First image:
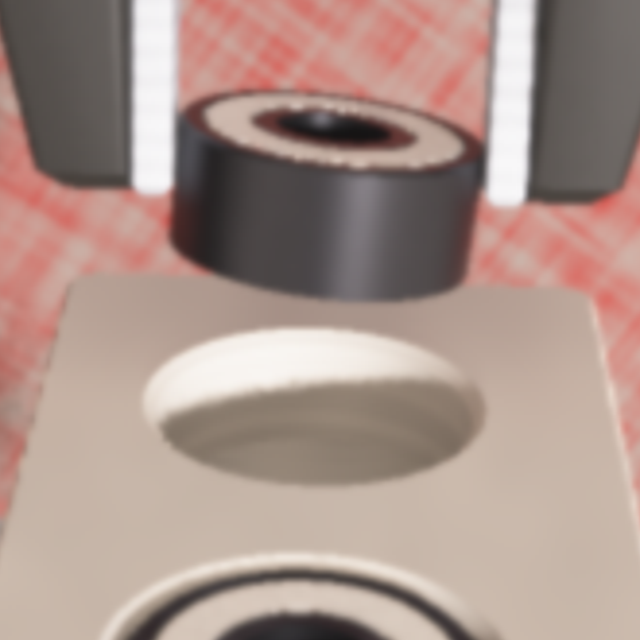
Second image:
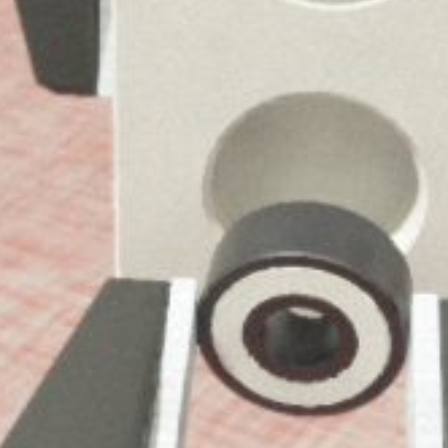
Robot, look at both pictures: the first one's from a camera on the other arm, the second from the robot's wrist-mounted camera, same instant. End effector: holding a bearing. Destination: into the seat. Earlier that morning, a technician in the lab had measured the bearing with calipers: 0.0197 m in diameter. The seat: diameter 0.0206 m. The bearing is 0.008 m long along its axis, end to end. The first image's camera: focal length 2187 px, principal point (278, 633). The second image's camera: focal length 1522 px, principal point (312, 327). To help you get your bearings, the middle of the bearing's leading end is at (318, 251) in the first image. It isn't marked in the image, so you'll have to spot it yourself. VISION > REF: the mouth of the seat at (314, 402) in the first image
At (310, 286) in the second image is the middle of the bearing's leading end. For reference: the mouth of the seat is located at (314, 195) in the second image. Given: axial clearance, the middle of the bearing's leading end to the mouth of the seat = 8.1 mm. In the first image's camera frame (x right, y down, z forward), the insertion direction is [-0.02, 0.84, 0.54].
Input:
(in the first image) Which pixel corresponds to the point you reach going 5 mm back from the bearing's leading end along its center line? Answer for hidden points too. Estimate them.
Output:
(328, 176)
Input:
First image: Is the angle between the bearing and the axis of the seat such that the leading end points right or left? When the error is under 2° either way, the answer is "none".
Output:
left
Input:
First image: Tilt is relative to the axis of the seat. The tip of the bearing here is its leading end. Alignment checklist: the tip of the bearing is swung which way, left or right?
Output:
left
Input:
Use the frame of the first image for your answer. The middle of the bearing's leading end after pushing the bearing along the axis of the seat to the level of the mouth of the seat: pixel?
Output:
(314, 365)
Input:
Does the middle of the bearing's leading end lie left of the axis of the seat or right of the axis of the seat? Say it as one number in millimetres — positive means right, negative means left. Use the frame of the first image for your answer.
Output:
0
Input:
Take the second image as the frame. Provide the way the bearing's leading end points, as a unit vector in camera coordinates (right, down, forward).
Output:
[0.12, -0.63, 0.77]
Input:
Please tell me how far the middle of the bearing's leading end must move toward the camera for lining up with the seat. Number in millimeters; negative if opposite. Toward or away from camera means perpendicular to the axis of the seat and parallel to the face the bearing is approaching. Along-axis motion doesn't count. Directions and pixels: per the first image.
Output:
+5
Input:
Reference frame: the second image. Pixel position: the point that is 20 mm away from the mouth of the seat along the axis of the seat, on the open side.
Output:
(309, 304)
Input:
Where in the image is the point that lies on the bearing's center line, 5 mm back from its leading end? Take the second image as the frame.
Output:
(304, 318)
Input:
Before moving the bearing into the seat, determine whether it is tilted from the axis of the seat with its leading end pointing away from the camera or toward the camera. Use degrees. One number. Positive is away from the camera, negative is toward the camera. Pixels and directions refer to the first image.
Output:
-6
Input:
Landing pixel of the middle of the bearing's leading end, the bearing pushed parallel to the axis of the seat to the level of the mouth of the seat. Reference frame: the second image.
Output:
(312, 243)
